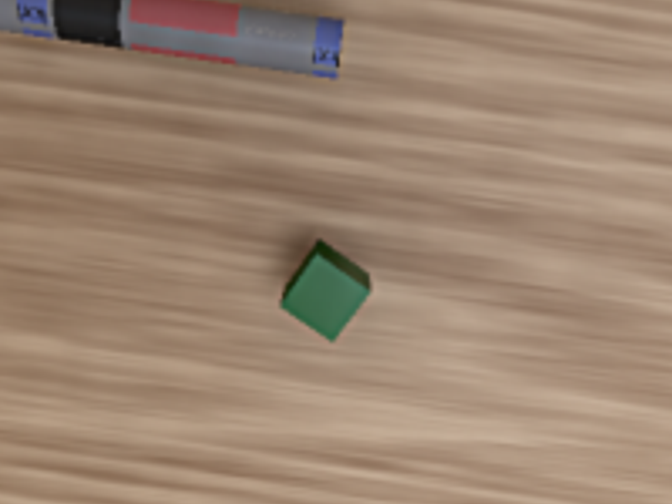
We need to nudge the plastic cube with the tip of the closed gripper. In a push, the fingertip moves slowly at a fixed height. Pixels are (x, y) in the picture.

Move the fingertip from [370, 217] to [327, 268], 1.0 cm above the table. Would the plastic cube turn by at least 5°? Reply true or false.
true
